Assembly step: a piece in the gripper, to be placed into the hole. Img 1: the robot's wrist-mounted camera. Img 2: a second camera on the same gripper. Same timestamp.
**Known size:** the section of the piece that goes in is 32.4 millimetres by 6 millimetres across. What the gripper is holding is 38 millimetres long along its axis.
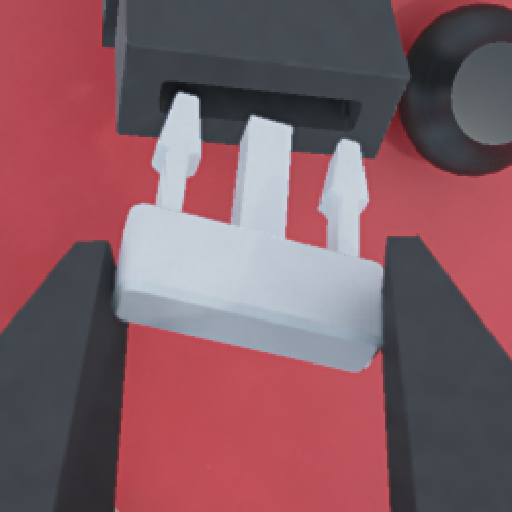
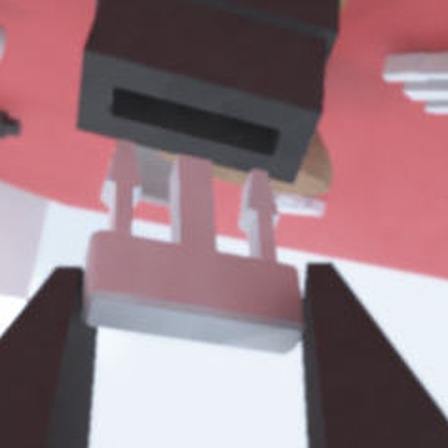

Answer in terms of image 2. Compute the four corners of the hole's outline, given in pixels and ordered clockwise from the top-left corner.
x=112, y=85, x=283, y=130, x=273, y=157, x=108, y=114

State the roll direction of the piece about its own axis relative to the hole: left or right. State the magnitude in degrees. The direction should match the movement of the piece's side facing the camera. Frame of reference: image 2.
right, 5 degrees

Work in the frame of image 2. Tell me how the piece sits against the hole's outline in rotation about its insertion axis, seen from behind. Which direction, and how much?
Clockwise, 5 degrees

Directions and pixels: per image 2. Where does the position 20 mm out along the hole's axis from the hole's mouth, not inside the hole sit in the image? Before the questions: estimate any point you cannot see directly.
x=181, y=194

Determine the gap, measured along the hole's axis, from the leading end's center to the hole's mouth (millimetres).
9.2 mm

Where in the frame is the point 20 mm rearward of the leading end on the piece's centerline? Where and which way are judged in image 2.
x=193, y=246

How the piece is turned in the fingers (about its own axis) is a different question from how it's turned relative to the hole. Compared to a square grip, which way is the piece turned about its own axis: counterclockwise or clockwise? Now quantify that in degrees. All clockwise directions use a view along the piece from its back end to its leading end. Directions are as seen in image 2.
clockwise, 20 degrees

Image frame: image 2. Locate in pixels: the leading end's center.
x=190, y=167

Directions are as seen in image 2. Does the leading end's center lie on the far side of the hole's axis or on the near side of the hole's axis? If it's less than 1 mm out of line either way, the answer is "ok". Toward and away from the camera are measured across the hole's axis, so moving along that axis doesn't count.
far side

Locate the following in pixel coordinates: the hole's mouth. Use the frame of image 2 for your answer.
x=195, y=122

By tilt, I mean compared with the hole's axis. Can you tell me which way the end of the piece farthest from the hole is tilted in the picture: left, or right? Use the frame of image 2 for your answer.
Right

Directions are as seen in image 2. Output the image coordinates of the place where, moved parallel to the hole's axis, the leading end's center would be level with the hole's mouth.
x=196, y=136

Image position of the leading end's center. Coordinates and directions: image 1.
x=265, y=132

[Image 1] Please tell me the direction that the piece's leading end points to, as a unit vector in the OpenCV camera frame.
[0.05, -0.82, 0.57]

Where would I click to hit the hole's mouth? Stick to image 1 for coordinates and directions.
x=261, y=107

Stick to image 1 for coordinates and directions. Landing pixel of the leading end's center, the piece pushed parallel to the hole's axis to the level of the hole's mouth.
x=260, y=91

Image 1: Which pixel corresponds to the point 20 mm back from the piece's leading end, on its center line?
x=257, y=230
